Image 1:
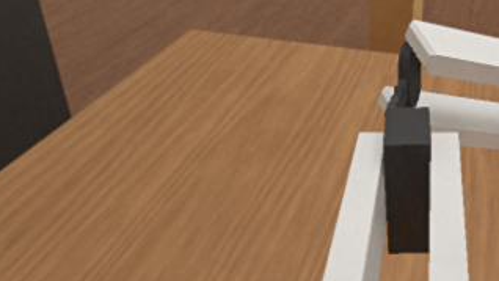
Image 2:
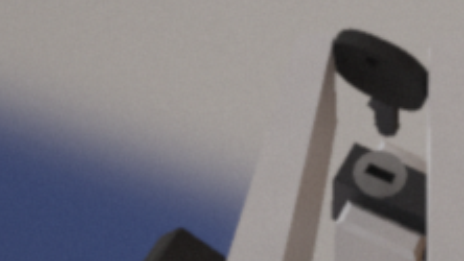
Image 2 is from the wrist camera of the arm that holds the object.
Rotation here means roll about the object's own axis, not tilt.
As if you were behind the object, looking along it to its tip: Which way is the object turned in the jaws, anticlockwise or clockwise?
Clockwise

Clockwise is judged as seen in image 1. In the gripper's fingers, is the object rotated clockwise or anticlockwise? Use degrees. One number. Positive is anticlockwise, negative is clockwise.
+25.6

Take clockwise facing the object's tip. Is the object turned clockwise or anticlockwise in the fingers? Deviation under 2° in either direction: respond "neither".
Anticlockwise

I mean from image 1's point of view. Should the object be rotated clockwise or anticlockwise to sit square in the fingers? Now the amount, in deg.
25.6° clockwise
